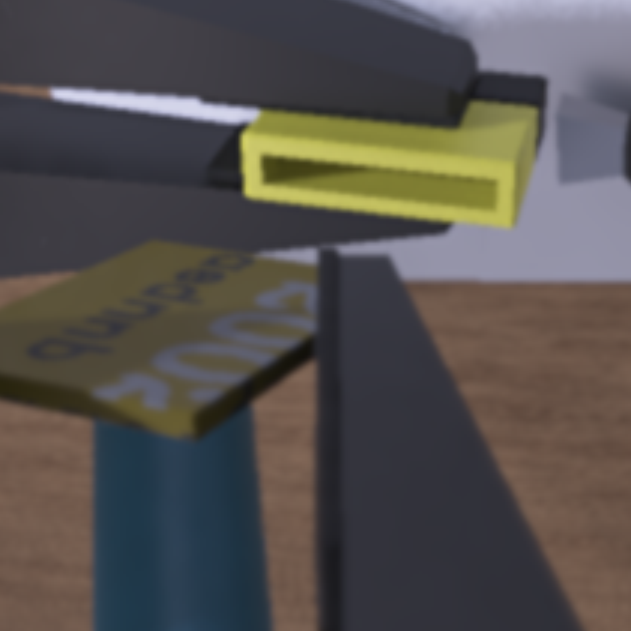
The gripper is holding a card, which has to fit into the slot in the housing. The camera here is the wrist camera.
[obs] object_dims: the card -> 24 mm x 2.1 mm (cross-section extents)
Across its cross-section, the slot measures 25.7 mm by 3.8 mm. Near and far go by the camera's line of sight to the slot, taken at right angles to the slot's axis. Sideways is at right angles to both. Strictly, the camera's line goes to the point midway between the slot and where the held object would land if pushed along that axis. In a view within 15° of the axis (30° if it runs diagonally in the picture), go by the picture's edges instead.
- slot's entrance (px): [377, 182]
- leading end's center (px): [272, 268]
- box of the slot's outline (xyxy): [259, 153, 498, 212]
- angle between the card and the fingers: 31°
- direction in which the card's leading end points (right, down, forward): [0.40, -0.27, 0.88]
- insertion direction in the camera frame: [0.22, -0.52, 0.83]
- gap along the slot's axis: 0.028 m
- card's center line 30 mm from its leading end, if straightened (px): [140, 494]
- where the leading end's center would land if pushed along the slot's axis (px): [354, 128]
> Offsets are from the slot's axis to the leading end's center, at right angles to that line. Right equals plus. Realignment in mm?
5 mm
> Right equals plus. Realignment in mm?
5 mm
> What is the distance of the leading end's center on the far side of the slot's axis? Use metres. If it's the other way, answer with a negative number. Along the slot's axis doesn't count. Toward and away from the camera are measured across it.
-0.004
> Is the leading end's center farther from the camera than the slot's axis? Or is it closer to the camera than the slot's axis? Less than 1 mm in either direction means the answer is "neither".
closer
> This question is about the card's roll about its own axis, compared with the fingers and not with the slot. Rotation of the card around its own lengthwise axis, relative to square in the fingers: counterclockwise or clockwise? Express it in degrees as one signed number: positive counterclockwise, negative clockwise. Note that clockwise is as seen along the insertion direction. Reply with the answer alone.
-2
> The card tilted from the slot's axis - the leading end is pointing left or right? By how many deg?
right, 16°
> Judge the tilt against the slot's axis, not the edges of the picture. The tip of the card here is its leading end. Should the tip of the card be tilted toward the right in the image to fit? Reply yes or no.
no
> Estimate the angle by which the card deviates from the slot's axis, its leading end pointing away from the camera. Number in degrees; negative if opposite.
+8
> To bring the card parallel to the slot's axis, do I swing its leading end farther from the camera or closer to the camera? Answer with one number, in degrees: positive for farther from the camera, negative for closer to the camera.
-8
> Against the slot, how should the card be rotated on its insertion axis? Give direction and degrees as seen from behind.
Clockwise 4°
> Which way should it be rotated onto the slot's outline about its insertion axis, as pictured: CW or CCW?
CW
